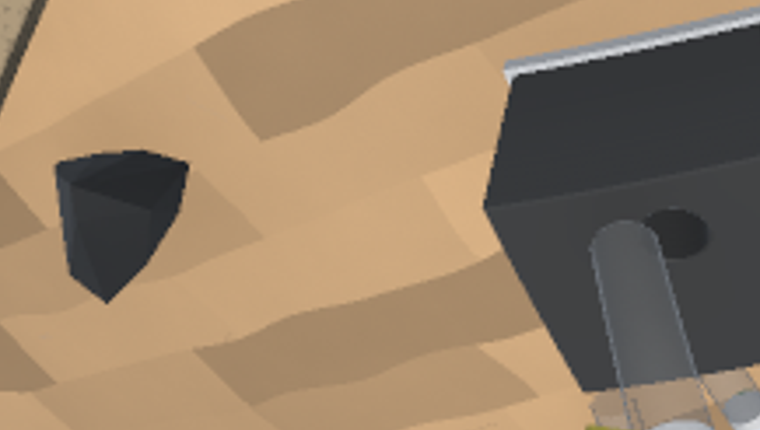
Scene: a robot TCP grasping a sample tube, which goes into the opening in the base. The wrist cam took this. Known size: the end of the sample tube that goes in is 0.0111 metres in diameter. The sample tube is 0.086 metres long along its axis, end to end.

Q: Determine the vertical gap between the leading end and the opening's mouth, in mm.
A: 4.4
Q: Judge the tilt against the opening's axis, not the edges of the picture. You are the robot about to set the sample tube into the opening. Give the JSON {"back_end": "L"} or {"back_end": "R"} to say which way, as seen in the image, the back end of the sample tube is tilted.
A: {"back_end": "R"}
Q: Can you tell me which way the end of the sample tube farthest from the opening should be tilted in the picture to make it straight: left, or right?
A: Left
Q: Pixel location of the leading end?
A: [623, 242]
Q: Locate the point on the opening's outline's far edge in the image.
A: [673, 260]
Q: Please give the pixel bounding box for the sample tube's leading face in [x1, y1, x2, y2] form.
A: [593, 220, 653, 263]
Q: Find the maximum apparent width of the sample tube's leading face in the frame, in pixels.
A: 61
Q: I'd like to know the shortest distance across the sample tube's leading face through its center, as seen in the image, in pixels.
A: 42
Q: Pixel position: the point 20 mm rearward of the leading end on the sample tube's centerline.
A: [645, 328]
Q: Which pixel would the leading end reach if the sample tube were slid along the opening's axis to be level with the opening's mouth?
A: [624, 225]
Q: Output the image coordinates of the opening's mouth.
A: [674, 236]
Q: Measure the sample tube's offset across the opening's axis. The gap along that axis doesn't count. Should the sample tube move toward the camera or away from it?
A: away
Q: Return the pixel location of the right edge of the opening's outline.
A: [709, 237]
